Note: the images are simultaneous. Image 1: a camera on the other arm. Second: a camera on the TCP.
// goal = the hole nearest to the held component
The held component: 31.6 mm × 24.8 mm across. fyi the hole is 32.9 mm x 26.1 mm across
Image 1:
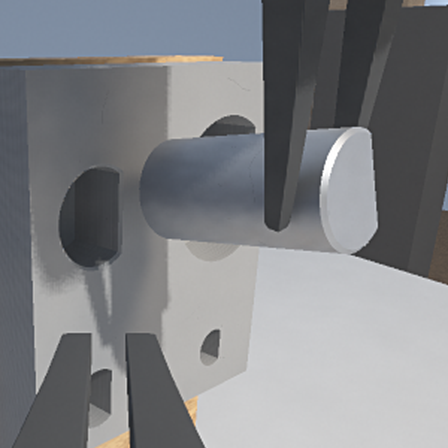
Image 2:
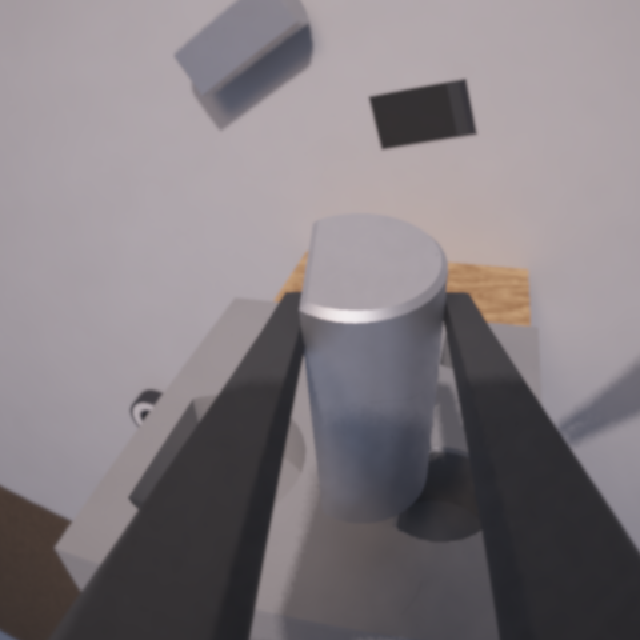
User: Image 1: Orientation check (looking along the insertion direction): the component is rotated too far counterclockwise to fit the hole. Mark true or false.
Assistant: True

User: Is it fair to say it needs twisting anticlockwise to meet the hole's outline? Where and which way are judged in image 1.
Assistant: No

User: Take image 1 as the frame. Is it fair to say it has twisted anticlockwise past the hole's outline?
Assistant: Yes

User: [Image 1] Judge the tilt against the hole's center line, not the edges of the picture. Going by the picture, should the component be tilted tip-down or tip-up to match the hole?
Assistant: tip-up

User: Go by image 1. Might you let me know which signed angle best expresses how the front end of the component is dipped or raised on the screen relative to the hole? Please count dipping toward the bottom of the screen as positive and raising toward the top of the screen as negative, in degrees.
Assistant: +7°

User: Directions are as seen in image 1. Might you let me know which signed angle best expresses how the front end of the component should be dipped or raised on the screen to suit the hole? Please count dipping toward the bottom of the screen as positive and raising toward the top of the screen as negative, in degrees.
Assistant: -7°

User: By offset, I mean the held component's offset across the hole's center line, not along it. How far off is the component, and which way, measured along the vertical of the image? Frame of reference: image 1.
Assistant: 14.0 mm toward the top

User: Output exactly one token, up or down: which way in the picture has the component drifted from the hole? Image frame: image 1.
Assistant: up

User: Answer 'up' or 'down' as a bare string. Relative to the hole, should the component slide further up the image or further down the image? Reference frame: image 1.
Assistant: down

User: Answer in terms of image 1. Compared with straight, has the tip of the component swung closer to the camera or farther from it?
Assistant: farther

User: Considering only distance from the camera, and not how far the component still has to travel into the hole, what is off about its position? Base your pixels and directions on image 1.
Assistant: It is too far from the camera

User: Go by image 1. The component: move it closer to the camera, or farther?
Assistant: Closer

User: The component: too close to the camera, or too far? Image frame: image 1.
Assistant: Too far
